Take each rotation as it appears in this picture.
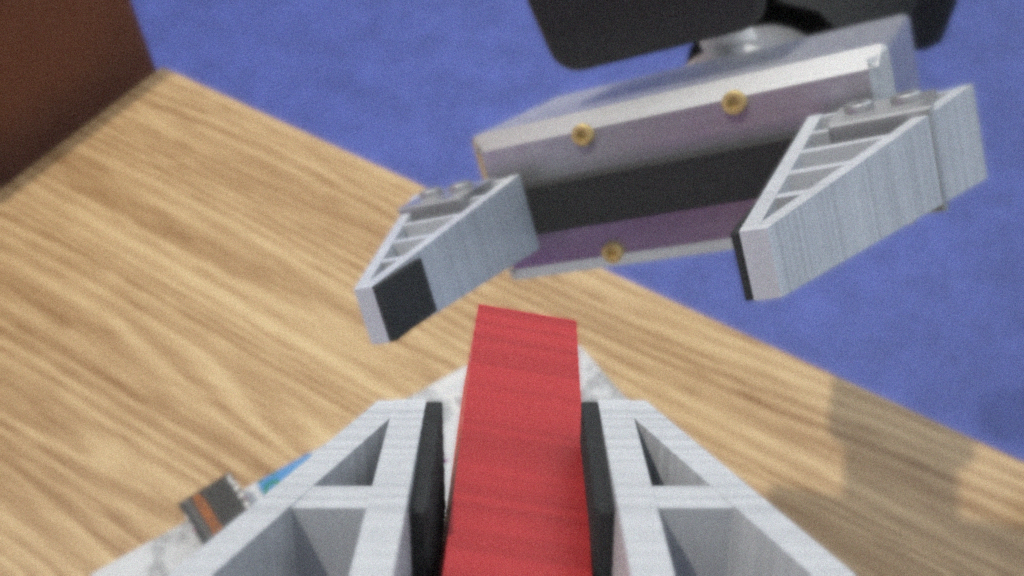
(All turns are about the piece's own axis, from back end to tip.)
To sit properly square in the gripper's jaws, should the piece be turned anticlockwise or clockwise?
anticlockwise
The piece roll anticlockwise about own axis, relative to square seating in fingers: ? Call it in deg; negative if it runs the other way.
-10
